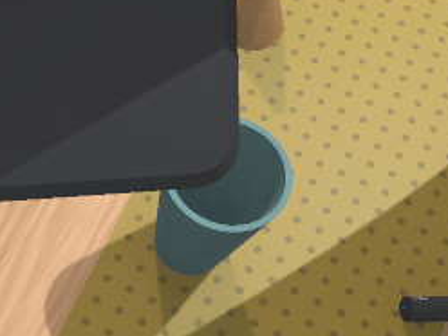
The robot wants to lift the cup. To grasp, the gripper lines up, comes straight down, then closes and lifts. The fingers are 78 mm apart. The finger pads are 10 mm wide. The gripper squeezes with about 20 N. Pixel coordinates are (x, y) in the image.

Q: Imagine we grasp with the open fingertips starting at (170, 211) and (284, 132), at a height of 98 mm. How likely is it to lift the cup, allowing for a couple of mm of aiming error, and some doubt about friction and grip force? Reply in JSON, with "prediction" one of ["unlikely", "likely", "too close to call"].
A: {"prediction": "likely"}
